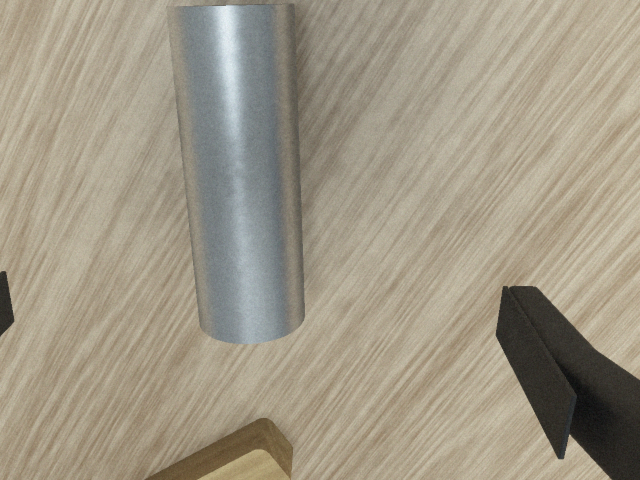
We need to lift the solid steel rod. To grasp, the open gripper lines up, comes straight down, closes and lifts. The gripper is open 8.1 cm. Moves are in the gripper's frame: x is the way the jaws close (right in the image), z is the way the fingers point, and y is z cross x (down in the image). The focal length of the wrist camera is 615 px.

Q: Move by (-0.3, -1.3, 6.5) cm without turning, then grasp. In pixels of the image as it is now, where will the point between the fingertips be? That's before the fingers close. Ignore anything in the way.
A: (270, 139)

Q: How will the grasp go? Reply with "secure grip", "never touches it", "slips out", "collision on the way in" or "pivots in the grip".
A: slips out
